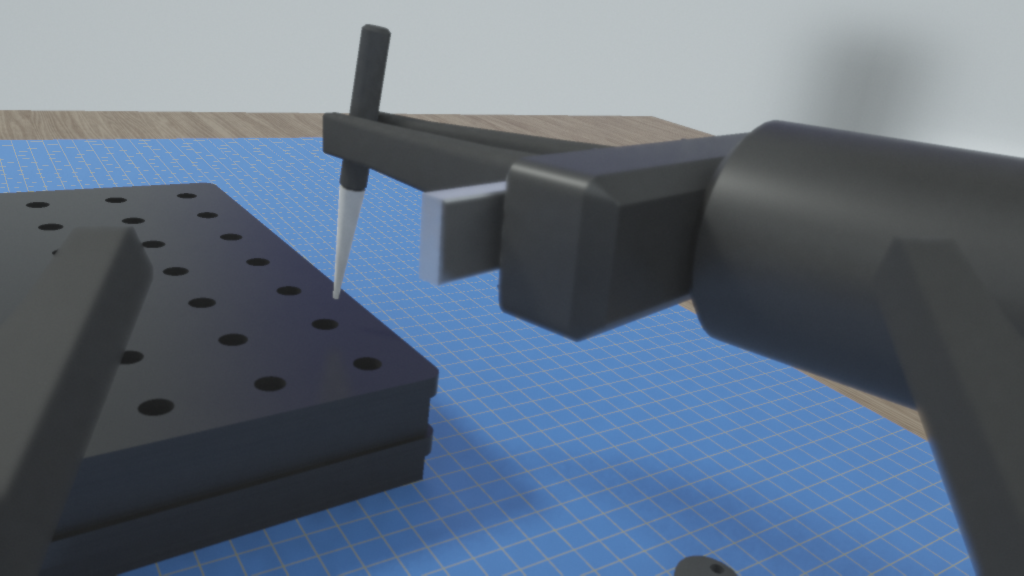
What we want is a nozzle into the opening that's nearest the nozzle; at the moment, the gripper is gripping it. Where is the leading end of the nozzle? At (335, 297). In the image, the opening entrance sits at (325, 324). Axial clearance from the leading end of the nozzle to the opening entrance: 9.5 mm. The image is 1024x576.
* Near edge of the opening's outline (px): (324, 330)
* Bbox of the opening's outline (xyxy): [311, 318, 338, 330]
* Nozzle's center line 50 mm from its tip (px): (358, 148)
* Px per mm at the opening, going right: 3.1
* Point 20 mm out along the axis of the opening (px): (327, 267)
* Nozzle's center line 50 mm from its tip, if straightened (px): (342, 145)
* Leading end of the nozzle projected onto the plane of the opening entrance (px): (334, 324)
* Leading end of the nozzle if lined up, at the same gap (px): (326, 297)
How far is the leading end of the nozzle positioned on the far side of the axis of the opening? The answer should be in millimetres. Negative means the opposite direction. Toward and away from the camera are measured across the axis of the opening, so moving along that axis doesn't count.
0.1
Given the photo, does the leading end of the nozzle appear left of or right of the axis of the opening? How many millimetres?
Right, 3.1 mm
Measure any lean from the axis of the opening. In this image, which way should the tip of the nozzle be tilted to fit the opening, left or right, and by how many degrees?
Right, 5 degrees
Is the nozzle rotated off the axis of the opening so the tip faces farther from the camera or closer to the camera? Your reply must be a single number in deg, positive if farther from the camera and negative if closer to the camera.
2
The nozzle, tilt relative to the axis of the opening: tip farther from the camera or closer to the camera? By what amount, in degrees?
Farther, 2°
